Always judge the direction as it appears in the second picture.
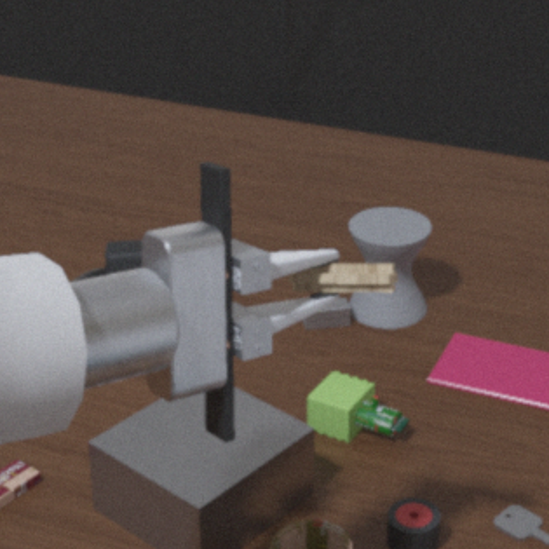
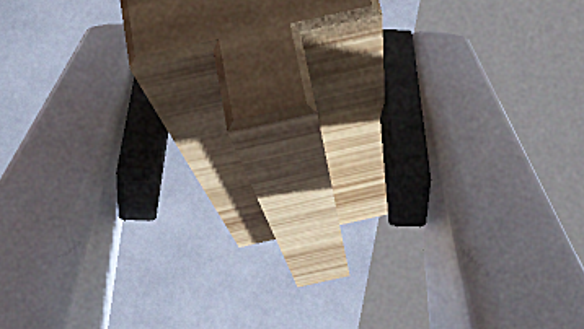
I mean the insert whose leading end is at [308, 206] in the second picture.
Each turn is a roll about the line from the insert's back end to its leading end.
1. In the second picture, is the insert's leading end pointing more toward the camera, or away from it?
Away
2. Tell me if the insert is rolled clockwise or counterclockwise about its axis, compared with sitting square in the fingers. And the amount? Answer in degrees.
Counterclockwise, 13°
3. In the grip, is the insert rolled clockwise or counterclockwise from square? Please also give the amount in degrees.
Counterclockwise, 13°
